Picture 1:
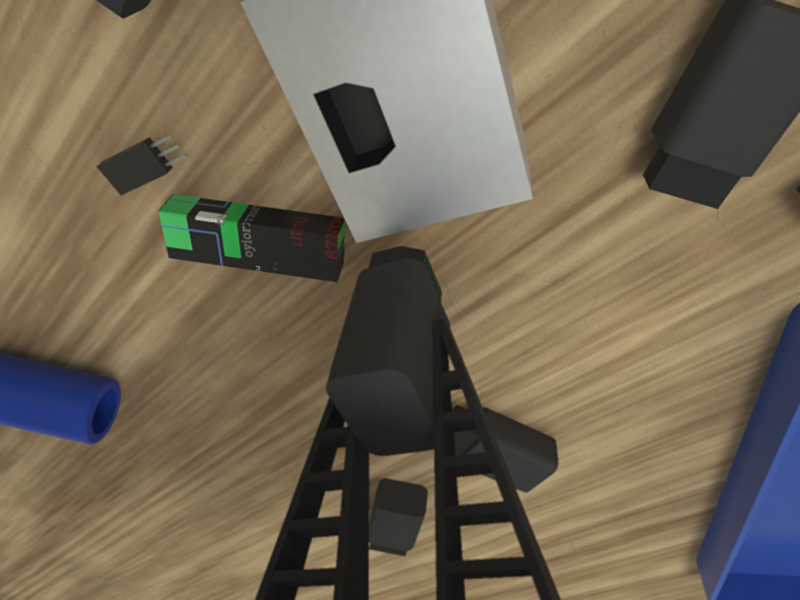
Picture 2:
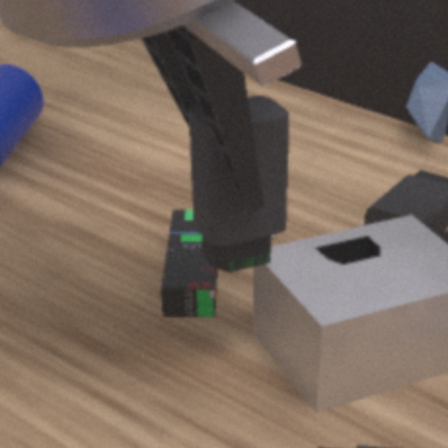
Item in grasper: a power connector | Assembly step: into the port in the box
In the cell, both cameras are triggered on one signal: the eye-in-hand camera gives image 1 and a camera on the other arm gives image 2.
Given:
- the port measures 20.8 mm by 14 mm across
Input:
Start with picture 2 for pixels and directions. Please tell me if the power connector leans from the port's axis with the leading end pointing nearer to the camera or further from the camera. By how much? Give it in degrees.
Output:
0°
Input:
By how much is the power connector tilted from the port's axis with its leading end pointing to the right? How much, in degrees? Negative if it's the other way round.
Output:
0
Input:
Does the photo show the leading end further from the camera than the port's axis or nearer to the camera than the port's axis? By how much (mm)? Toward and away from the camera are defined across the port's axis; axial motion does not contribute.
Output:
nearer, 18.7 mm
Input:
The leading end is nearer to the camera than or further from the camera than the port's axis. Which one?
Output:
nearer
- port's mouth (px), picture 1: (357, 127)
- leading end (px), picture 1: (410, 276)
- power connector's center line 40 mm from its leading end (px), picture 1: (389, 389)
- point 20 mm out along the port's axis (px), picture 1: (340, 164)
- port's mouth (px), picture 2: (351, 250)
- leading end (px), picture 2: (240, 258)
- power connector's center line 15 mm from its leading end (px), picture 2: (240, 215)
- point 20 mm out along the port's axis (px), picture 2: (356, 196)
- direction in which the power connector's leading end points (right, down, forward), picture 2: [-0.04, 0.77, 0.64]
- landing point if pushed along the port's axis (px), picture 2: (240, 275)
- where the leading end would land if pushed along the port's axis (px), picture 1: (412, 262)
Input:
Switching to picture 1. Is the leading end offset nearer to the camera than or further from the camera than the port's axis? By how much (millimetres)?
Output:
further, 33.5 mm
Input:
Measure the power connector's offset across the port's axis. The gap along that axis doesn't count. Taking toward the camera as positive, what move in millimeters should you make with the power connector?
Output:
33.5 mm
